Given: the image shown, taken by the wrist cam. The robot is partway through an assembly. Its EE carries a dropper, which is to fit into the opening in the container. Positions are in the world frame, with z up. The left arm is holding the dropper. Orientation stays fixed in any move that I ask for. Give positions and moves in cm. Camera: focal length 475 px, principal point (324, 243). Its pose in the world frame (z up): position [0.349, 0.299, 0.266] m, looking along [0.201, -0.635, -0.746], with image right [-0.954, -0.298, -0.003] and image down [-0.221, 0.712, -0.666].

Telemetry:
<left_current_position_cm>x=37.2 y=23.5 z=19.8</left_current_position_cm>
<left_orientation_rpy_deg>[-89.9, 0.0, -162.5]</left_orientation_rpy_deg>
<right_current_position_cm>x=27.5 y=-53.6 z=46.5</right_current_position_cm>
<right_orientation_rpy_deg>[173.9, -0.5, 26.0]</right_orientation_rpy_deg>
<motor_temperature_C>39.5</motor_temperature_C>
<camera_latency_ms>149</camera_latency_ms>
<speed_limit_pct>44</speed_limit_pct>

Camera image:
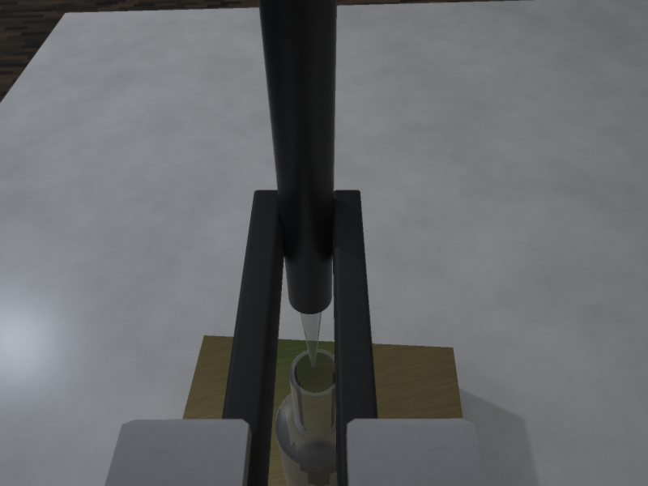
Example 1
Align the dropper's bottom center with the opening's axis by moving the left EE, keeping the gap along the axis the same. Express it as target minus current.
x=0.0 y=-0.2 z=0.0
